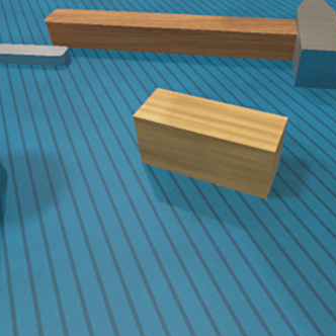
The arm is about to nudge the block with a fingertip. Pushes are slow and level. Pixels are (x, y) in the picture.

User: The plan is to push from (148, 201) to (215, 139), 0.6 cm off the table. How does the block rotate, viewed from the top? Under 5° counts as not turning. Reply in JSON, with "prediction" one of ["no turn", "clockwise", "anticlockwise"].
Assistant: {"prediction": "clockwise"}
